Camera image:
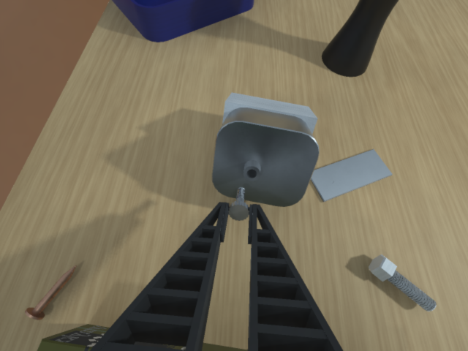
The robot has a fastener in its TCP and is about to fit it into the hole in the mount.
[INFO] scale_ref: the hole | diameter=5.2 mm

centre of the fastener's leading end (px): x=241, y=190
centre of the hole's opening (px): x=251, y=173
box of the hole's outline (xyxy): [246, 169, 256, 178]
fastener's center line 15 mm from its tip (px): x=239, y=208
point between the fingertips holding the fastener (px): x=239, y=207
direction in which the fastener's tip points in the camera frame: [0.08, -0.50, 0.86]
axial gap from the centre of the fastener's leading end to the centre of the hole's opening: 3.3 mm
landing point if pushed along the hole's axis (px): x=241, y=186
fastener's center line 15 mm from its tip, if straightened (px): x=238, y=208

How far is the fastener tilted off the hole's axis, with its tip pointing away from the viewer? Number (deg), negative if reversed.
0

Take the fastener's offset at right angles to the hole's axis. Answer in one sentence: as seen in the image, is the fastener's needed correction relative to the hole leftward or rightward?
Its needed correction is rightward.

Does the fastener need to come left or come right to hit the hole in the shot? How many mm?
Right, 4.3 mm

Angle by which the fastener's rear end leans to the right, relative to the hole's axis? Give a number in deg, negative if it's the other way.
2

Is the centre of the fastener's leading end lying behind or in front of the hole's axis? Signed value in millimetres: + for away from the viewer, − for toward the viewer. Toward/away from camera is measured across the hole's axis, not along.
8.8

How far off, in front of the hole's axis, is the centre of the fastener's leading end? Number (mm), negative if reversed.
-8.8
